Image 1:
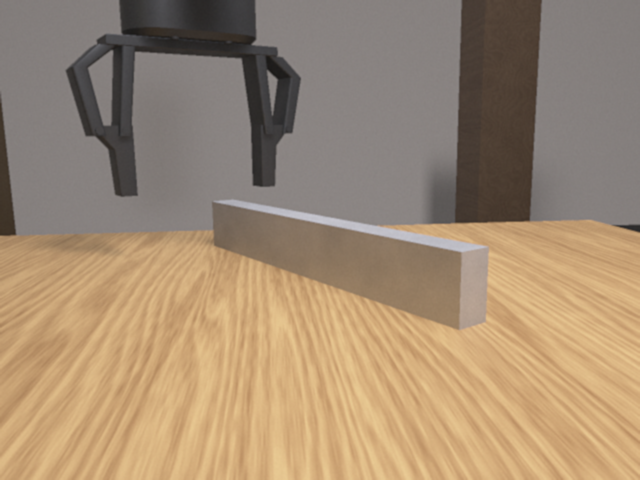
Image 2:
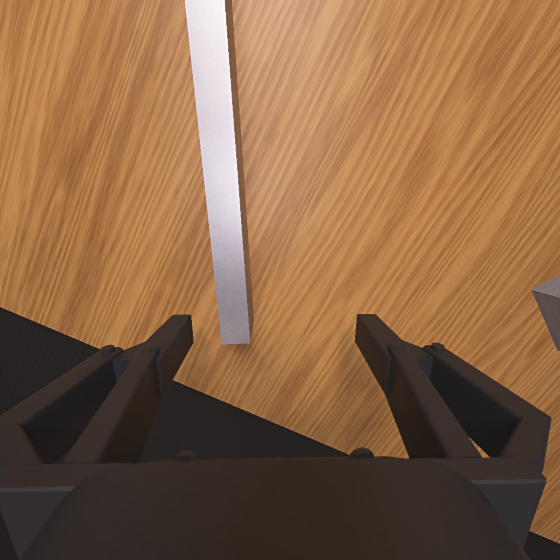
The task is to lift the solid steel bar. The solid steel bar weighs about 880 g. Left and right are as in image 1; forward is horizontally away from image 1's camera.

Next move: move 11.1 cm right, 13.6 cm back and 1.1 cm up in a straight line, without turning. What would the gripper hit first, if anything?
Nothing
